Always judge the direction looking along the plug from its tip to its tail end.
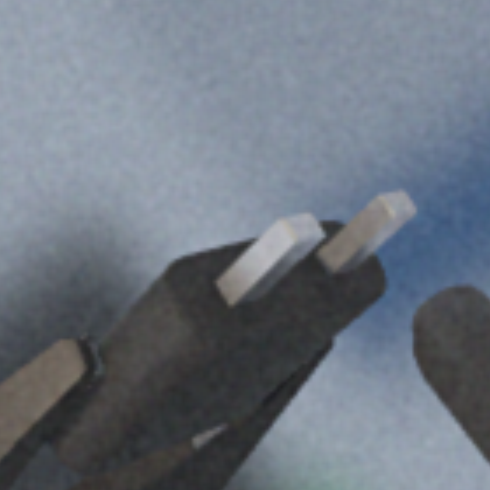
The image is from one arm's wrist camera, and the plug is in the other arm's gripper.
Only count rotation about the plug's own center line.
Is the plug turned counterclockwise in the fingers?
Yes
